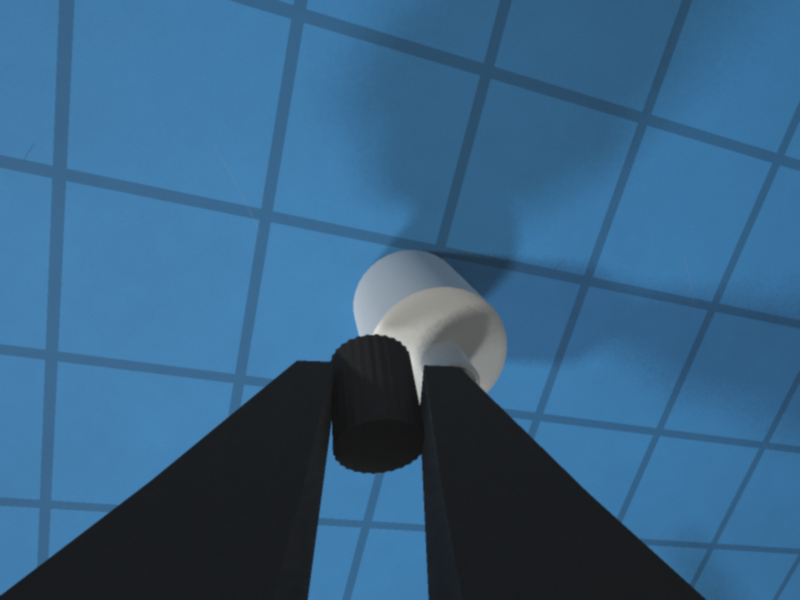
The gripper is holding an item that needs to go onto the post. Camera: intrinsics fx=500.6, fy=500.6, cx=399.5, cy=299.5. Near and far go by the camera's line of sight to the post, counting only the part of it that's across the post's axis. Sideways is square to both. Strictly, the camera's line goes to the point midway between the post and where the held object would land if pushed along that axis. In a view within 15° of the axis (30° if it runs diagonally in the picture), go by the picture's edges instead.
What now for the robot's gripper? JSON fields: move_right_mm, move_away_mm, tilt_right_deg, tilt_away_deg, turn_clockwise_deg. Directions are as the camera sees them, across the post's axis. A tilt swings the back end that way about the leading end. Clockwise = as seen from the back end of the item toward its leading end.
{"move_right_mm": 15.7, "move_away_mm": 16.3, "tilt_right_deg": 9, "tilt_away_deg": -19, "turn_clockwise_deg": 0}
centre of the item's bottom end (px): (370, 363)
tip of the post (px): (456, 385)
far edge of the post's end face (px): (464, 405)
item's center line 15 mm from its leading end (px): (377, 420)
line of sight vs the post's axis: 33°
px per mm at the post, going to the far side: 3.6
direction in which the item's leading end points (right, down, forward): [-0.13, -0.65, 0.75]
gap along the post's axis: 3.3 mm
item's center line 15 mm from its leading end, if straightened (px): (379, 398)
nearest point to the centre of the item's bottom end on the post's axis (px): (460, 392)
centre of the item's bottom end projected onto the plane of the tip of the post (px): (368, 356)
